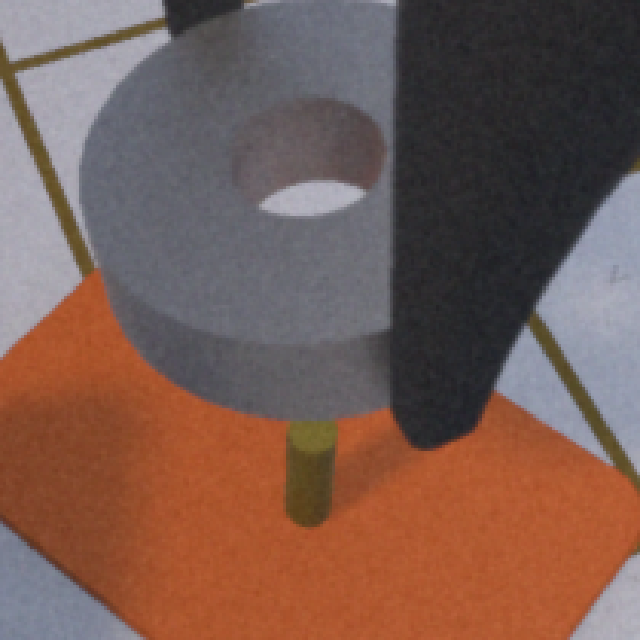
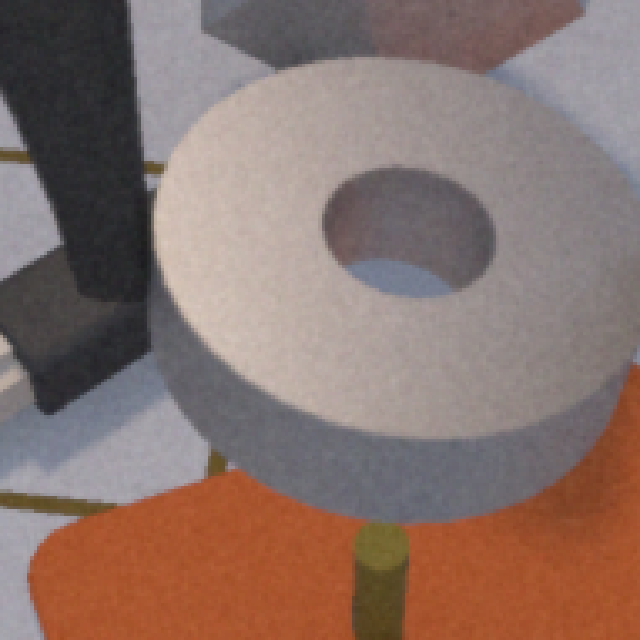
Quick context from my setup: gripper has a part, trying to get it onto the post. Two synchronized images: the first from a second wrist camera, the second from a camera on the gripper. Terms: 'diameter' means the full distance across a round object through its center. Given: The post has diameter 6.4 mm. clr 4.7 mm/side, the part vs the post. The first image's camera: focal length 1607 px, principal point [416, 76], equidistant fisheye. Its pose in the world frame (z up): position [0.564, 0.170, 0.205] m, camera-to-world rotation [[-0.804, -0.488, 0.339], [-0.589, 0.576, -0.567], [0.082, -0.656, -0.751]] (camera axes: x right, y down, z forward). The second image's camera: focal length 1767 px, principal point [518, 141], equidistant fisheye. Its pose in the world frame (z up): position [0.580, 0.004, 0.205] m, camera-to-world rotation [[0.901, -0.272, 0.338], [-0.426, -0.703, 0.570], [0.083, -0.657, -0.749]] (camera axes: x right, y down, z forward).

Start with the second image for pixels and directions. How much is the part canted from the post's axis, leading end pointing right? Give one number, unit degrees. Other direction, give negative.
-6

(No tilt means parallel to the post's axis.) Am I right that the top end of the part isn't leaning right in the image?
No

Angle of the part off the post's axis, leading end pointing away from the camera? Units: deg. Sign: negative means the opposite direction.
-4

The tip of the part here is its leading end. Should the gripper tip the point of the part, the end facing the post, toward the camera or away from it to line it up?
Away from it
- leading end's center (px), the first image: [317, 238]
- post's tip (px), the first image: [312, 430]
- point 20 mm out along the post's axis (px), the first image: [317, 348]
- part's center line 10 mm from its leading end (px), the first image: [309, 175]
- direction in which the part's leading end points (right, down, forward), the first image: [0.04, 0.70, 0.71]
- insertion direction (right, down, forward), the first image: [-0.08, 0.66, 0.75]
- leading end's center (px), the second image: [389, 322]
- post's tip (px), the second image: [381, 544]
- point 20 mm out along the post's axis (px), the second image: [384, 455]
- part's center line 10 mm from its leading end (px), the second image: [404, 253]
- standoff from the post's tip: 43.0 mm
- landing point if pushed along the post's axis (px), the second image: [380, 538]
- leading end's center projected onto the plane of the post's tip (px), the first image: [307, 433]

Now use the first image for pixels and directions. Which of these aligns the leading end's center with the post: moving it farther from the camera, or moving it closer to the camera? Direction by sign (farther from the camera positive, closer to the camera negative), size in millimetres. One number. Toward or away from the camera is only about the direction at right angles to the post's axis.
0.5
